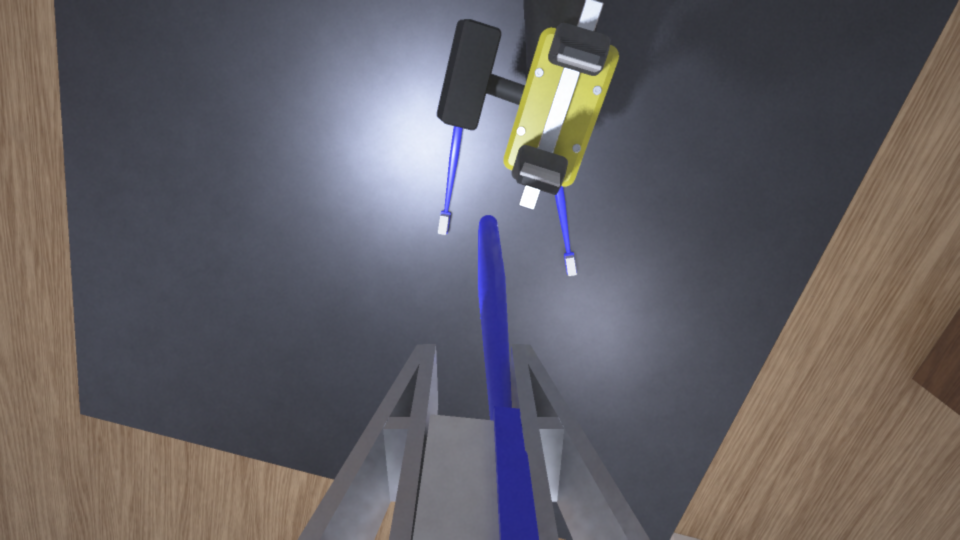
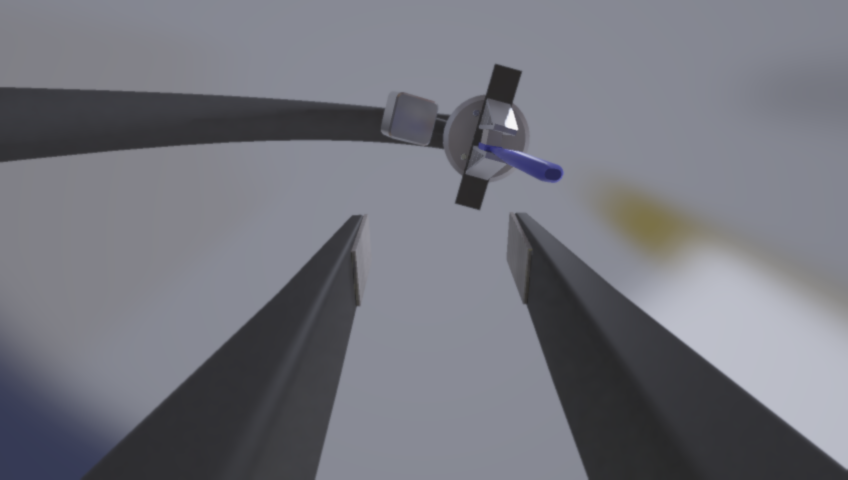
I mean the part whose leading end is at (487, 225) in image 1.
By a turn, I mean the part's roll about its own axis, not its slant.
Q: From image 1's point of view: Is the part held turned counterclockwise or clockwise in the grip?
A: Clockwise

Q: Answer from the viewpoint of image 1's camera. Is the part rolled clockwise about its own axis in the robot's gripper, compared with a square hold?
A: Yes

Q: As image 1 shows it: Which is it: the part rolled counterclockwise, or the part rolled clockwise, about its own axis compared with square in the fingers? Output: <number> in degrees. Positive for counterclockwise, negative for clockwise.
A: -6
